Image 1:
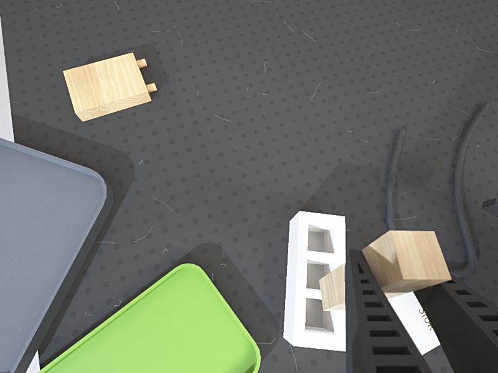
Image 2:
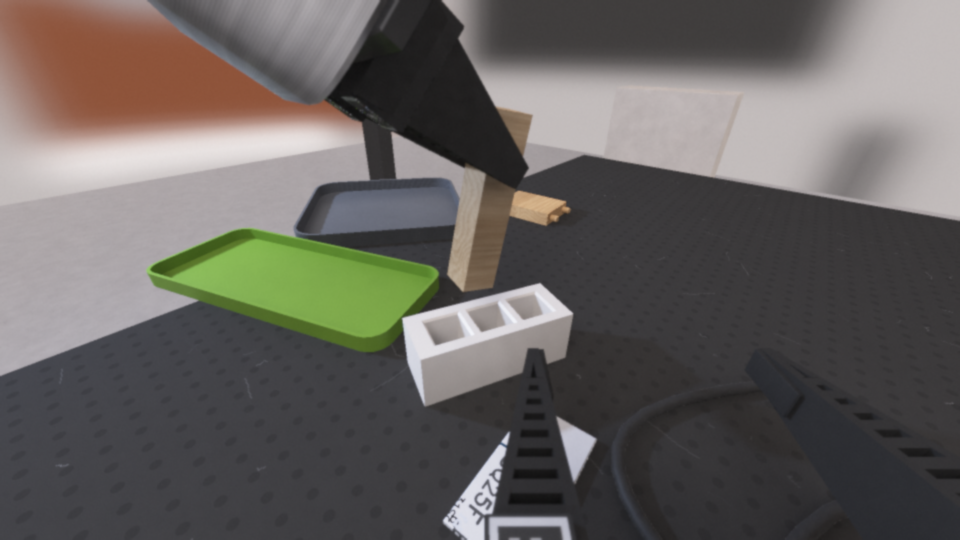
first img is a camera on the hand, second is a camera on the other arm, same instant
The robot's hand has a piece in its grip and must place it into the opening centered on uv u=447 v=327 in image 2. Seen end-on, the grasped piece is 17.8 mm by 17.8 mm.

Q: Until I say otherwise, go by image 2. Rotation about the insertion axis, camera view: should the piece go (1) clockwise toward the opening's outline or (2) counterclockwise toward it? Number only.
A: 1
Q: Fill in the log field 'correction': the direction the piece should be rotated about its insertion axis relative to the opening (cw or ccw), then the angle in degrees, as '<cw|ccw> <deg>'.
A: cw 6
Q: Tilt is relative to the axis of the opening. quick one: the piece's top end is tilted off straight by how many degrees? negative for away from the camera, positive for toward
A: -3°
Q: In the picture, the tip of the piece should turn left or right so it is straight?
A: right
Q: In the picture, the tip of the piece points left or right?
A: left
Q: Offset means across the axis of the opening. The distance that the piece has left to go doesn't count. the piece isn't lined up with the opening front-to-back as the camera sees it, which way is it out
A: back, away from the camera
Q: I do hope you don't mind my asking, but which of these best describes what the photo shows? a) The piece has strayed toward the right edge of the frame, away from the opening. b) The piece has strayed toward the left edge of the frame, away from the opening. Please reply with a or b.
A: a
